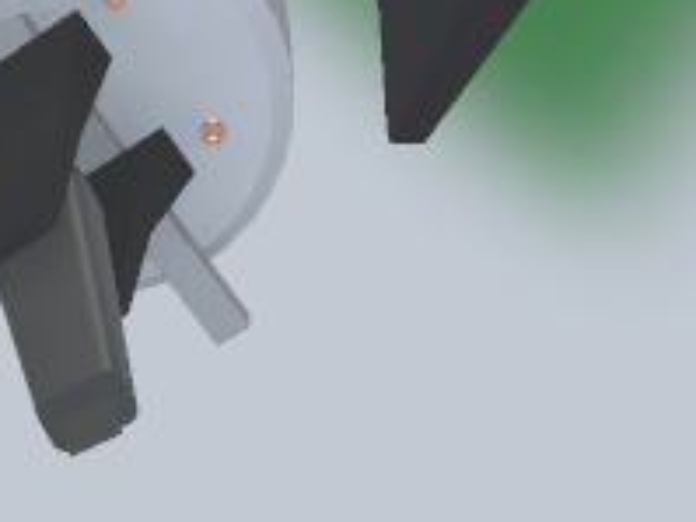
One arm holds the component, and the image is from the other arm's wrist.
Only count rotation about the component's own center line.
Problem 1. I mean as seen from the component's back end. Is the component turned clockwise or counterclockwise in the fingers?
Counterclockwise
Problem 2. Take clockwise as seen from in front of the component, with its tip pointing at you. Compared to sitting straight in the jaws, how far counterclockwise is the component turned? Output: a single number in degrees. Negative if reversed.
-10
